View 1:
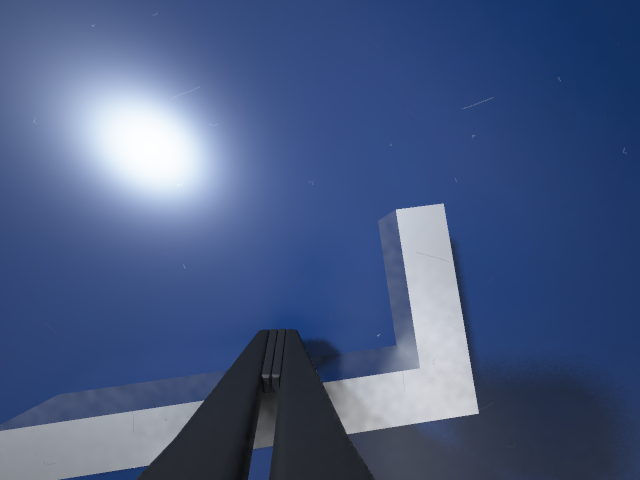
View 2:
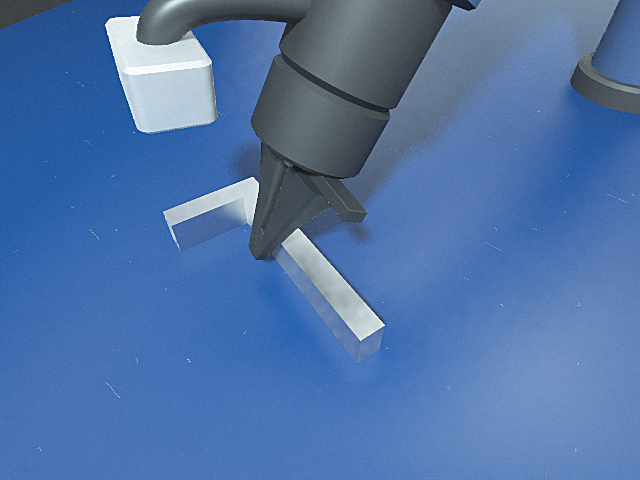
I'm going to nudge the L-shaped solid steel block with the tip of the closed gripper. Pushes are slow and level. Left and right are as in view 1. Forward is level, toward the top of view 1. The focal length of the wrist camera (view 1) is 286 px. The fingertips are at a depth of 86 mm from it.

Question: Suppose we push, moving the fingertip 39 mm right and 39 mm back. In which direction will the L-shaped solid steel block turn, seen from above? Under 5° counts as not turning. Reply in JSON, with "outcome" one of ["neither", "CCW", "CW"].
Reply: {"outcome": "CW"}

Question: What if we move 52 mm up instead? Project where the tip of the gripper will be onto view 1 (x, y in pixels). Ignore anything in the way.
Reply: (228, 445)

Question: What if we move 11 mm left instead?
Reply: (243, 336)

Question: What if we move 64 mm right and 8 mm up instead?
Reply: (505, 341)
